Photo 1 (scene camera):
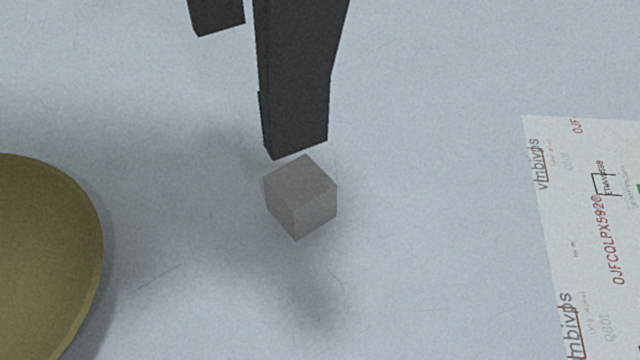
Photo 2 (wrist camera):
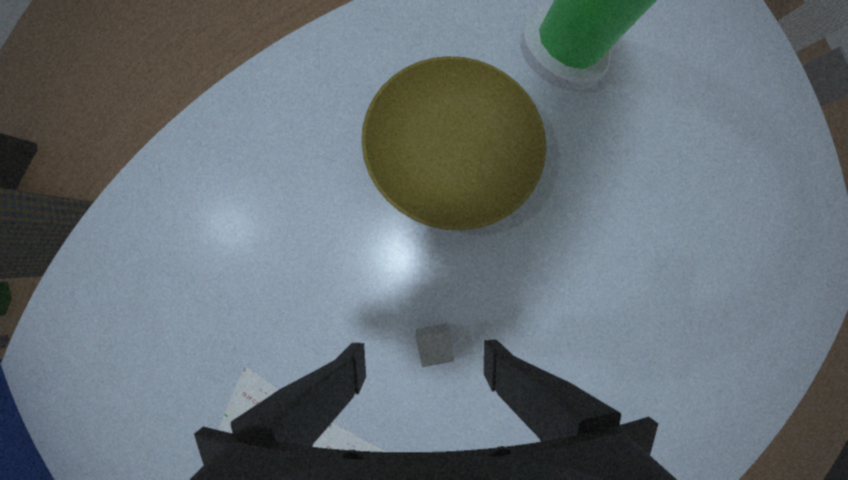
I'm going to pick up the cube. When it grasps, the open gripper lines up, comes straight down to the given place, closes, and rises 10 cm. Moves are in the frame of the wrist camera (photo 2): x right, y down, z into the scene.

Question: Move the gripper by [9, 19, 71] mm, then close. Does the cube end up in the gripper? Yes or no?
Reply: No
